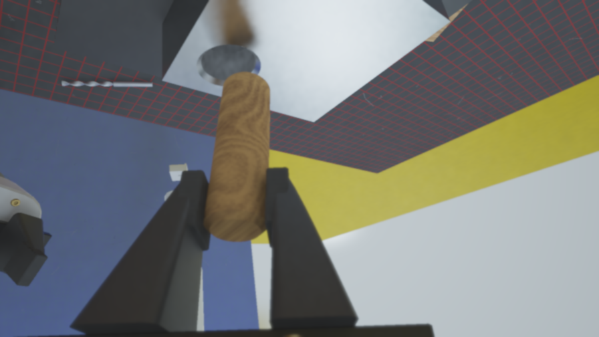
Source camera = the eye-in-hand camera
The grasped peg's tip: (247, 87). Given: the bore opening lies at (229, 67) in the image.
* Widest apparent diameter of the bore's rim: 55 px
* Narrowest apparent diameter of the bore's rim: 36 px
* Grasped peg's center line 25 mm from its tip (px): (243, 133)
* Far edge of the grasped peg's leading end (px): (247, 101)
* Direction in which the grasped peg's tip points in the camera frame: [-0.02, -0.80, 0.59]
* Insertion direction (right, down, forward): [-0.14, -0.92, 0.37]
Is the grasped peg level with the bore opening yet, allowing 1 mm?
No
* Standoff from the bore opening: 10.9 mm
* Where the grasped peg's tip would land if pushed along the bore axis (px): (244, 66)
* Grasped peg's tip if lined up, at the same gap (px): (231, 88)
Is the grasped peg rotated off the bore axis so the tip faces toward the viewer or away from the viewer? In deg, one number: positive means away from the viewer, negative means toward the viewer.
14
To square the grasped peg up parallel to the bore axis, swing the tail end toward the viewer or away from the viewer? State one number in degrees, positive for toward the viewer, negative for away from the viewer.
-14
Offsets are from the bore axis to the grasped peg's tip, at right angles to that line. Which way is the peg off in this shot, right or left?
It's off to the right.
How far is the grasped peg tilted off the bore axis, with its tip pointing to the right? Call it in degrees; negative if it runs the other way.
7
